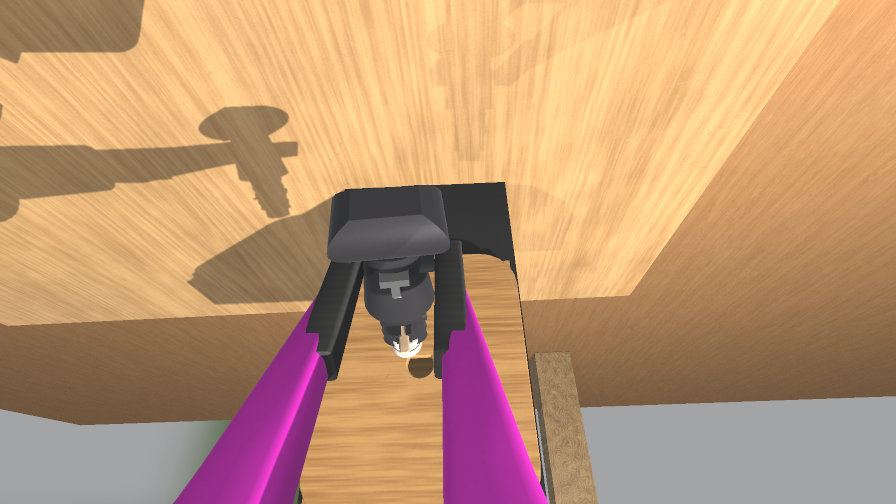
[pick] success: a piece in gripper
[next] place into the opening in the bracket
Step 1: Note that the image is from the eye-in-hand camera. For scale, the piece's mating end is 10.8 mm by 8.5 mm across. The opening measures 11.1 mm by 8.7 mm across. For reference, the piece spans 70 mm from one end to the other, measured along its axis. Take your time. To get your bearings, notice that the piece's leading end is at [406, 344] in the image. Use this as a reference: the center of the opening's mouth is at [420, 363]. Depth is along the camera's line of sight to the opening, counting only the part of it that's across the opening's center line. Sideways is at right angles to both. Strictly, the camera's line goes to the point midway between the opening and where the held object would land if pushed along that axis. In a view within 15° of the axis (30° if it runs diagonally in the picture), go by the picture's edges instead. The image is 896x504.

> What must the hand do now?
Swing the piece's back end 5.3° left and 6.9° to the near side, pivoting on its tip. Twist it 6.0° clockwise, as seen from its back end. Shift the piece 2 mm right and 1 mm to the far side. Then slide it straight in.
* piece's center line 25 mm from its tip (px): [401, 307]
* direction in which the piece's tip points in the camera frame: [0.00, 0.66, 0.76]
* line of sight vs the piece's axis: 28.0°
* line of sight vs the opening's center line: 17.7°
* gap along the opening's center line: 30 mm
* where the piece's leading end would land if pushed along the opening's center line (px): [415, 367]
